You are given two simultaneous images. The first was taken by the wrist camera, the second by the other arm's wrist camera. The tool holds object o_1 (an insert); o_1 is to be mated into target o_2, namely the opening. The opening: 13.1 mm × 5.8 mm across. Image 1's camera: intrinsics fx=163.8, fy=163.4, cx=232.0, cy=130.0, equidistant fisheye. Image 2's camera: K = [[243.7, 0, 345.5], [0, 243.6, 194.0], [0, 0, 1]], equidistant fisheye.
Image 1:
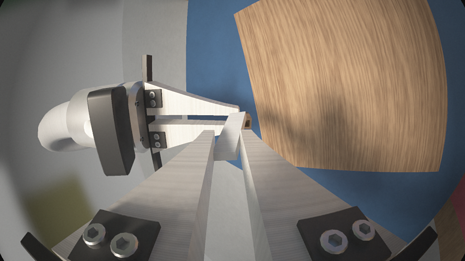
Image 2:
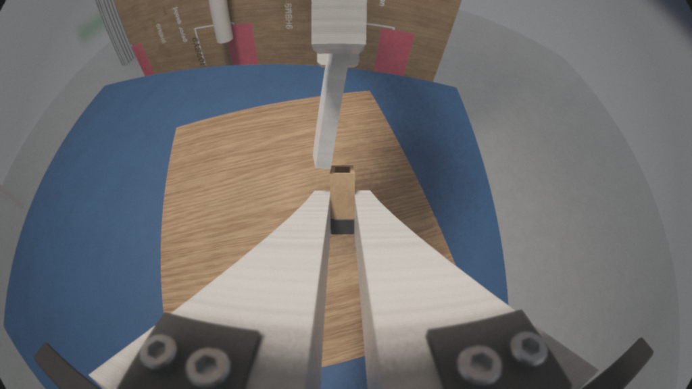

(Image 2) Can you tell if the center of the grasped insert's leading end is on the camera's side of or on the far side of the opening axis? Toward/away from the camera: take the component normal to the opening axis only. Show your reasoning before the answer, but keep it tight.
Image 2: tip at (321, 161), opening at (342, 169)
Image 1: tip at (238, 115), opening at (241, 123)
Let g be the gap along the axis, d the offset away from image 2's camera, and s the offset to the right in image 2
s ≈ -7.9 mm
In image 2 it looks 2.8 mm out along the axis: 0.98 g + 0.2 d + 0.01 s = 2.8
In image 1 it looks -0.9 mm across the axis (right is positive): 0.96 d - 0.27 s = -0.9
Solving: g = 3.6 mm, d = -3.2 mm
=> camera's side
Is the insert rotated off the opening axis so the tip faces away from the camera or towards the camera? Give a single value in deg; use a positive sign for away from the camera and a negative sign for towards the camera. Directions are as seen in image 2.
11
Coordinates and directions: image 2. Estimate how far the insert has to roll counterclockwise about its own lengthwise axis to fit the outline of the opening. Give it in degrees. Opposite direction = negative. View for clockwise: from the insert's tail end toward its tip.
-12
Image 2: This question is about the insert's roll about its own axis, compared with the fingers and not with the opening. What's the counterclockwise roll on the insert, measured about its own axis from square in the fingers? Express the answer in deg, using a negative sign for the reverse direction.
12
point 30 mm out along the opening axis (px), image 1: (245, 137)
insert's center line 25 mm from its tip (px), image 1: (233, 130)
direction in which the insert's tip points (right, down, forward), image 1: [0.16, -0.48, 0.86]
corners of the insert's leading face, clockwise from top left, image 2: (312, 155), (325, 156), (330, 169), (315, 168)
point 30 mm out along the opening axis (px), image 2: (342, 90)
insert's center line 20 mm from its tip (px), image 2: (329, 108)
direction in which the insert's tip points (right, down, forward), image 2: [-0.17, 0.87, 0.47]
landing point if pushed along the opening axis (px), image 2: (321, 171)
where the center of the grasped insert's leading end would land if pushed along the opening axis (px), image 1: (237, 114)
